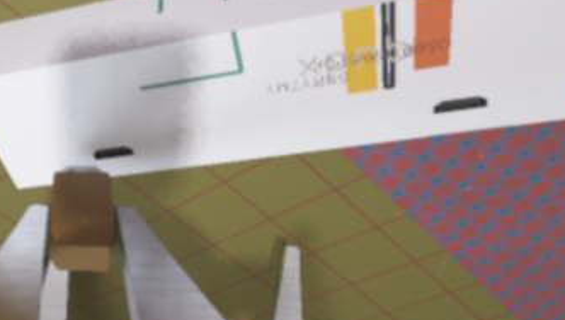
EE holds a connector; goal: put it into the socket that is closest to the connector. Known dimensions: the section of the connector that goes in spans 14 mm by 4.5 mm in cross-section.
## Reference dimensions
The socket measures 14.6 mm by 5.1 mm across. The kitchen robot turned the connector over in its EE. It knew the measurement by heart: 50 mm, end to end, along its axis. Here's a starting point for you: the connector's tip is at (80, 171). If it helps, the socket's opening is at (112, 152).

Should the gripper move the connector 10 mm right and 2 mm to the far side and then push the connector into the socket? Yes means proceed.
No. Swing the connector's back end 5.9 degrees left and 20.9 degrees to the far side, pivoting on its leading end. Roll it 19.2 degrees counterclockwise, as seen from its back end. Then make that move, and slide it straight in.
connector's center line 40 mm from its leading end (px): (82, 238)
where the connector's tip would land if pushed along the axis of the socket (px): (85, 145)
